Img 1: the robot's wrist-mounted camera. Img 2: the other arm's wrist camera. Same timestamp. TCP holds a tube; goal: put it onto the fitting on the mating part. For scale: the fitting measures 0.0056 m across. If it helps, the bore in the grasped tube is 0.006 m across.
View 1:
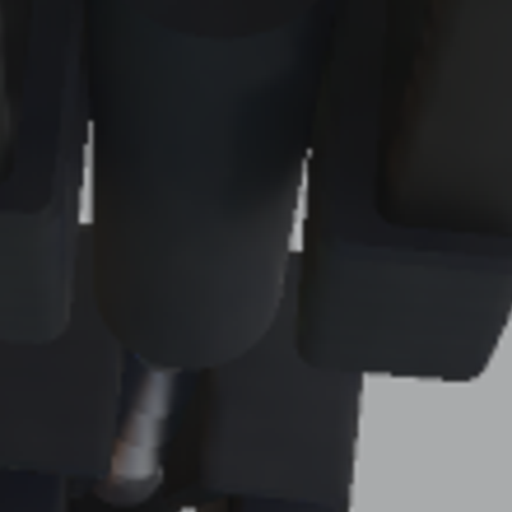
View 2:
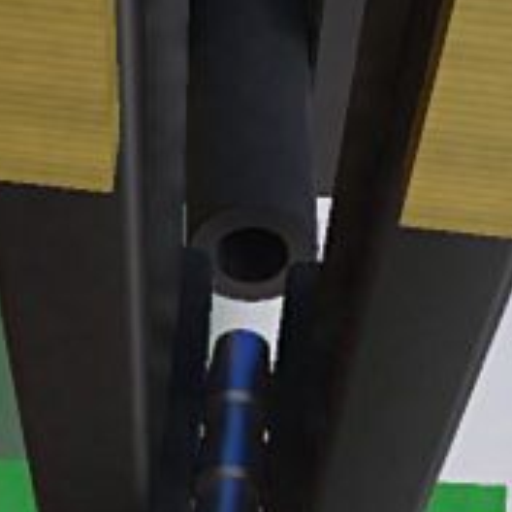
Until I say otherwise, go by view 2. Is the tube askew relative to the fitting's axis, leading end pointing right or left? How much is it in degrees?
5° right
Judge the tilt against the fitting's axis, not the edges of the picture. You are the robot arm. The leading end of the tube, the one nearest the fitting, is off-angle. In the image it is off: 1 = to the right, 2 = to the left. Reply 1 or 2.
1
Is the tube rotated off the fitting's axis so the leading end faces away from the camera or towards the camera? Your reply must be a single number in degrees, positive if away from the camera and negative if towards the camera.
0
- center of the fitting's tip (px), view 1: x=166, y=340
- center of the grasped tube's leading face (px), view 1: x=187, y=282
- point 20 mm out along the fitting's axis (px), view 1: x=208, y=218
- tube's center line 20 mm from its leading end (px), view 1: x=199, y=138
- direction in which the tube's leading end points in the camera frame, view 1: [-0.08, 0.29, 0.95]
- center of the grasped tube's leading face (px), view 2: x=252, y=255
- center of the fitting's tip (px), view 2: x=242, y=349
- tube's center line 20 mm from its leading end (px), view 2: x=247, y=90
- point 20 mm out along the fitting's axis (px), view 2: x=259, y=172
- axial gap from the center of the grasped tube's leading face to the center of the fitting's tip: 10.1 mm
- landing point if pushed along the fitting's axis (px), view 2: x=243, y=349
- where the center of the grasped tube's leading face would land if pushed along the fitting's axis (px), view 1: x=167, y=340
